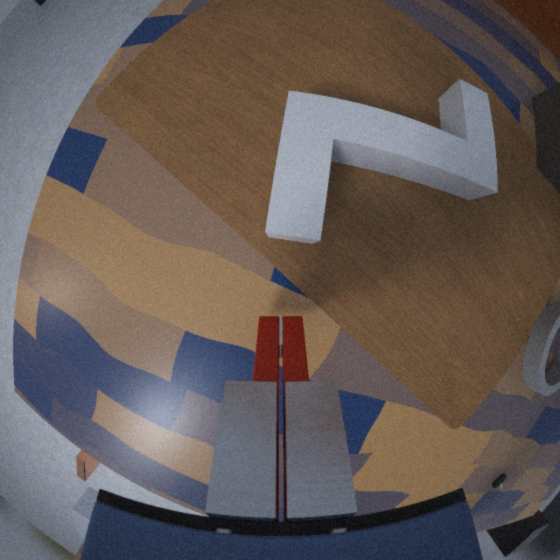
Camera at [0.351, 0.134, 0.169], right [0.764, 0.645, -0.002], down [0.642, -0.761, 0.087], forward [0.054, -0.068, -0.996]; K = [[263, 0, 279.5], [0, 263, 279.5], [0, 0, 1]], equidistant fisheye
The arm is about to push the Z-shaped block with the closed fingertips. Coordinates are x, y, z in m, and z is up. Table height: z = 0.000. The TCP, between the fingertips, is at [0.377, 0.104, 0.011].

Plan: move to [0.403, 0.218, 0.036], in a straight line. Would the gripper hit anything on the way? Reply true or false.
false

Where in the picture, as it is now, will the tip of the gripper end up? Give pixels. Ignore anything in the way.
[441, 207]

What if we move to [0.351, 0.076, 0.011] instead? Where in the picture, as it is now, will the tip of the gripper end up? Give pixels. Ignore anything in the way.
[221, 328]

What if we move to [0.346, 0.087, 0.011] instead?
[225, 310]

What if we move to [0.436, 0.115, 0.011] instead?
[359, 363]
